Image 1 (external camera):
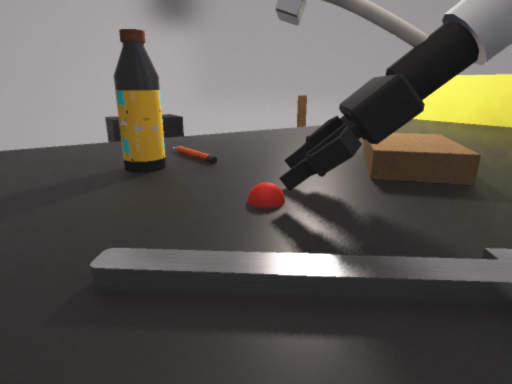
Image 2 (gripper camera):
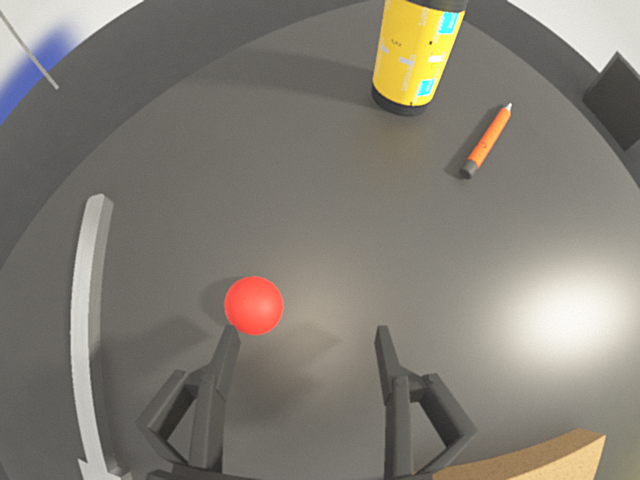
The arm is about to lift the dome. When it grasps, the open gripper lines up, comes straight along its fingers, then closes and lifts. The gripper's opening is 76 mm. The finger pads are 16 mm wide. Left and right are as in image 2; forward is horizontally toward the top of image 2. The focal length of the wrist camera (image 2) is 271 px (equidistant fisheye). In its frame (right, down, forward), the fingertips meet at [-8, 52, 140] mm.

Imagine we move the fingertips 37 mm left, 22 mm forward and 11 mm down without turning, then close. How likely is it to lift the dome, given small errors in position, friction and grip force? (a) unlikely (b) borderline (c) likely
c

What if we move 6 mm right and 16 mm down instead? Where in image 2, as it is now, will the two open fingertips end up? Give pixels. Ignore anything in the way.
[255, 334] and [380, 333]

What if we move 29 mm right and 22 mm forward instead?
[289, 297] and [423, 293]
